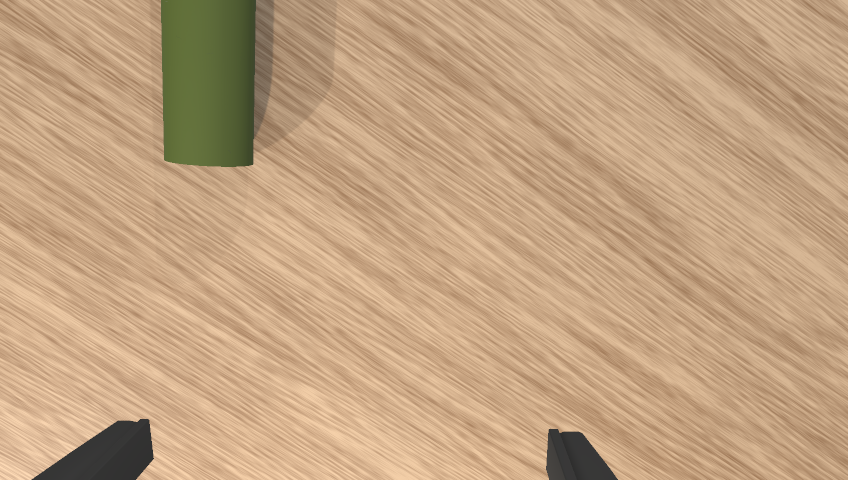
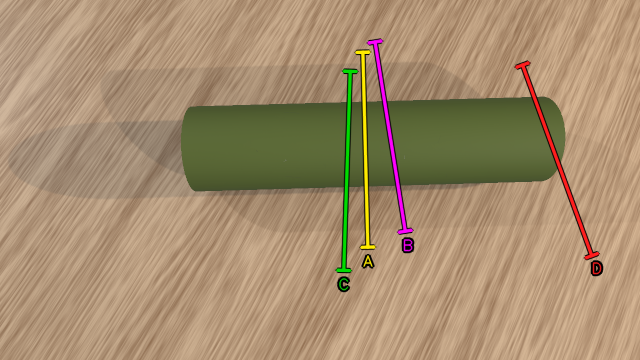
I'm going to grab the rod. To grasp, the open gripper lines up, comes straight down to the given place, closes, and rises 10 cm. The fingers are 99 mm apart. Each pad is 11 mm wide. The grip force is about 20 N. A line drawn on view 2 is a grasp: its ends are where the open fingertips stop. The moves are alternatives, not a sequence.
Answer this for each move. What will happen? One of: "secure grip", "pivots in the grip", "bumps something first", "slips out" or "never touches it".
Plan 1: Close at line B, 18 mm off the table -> secure grip
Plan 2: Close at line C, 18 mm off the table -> secure grip
